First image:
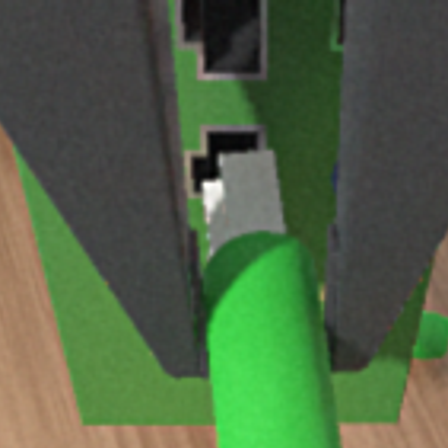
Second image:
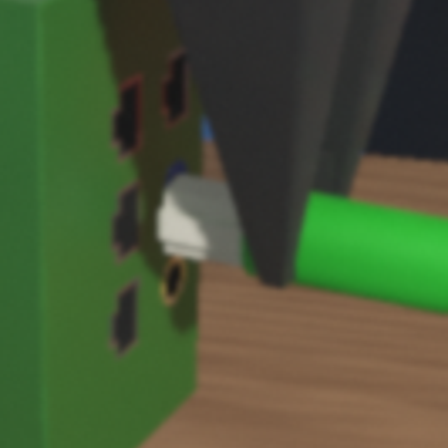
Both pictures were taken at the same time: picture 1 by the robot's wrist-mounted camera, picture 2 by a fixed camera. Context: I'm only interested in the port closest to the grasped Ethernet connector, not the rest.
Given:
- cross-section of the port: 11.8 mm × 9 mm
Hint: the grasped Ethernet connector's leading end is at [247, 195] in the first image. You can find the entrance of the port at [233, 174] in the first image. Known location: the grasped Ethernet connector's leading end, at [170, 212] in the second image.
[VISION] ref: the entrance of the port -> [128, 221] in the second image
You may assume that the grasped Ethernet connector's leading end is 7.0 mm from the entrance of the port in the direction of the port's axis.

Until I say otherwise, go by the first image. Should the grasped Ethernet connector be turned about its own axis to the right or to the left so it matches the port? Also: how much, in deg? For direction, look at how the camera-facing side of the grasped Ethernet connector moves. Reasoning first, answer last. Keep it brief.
Across its tip, its midline runs from [213, 199] to [282, 192]
Matched to the port, that would run from [213, 197] to [282, 194]
So it's rolled about 2° to the left
So: right, 2 degrees
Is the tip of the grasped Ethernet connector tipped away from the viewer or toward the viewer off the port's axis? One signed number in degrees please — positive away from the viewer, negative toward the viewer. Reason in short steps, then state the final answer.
Tip at [247, 195]
30 mm back along its center line: [271, 383]
If it were straight, that would be at [251, 383]
The difference has a component of 0.8 px away from the viewer
At about 6.37 px/mm, that's 0.8 / 6.37 = 0.1 mm
Its rear end leans asin(0.1 / 30) = 0° that way
So: 0
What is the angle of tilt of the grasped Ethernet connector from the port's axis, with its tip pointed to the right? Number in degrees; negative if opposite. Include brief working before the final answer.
Tip at [247, 195]
30 mm back along its center line: [271, 383]
If it were straight, that would be at [251, 383]
The difference has a component of 20.3 px to the right
At about 8.55 px/mm, that's 20.3 / 8.55 = 2.4 mm
Its rear end leans asin(2.4 / 30) = 5° that way, so its tip points to the left
So: -5
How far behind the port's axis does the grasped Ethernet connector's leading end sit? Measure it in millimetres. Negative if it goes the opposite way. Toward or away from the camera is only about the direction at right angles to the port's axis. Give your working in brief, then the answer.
The first image: tip at [247, 195], port at [233, 174]
The second image: tip at [170, 212], port at [128, 221]
Let g be the gap along the axis, d the offset away from the first image's camera, and s the offset to the right in the first image
s ≈ 1.9 mm
In the first image it looks 2.2 mm out along the axis: 0.6 g + 0.8 d - 0.01 s = 2.2
In the second image it looks 6.6 mm out along the axis: 0.91 g + 0.19 d + 0.37 s = 6.6
Solving: g = 7.0 mm, d = -2.5 mm
So: -2.5
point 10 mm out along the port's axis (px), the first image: [233, 230]
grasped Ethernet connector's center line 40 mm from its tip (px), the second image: [396, 257]
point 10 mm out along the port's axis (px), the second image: [181, 233]
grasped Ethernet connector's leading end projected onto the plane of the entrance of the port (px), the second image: [133, 203]
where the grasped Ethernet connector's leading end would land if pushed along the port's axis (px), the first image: [247, 156]
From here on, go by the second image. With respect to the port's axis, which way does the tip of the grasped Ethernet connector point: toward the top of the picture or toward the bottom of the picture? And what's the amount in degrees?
down, 2 degrees
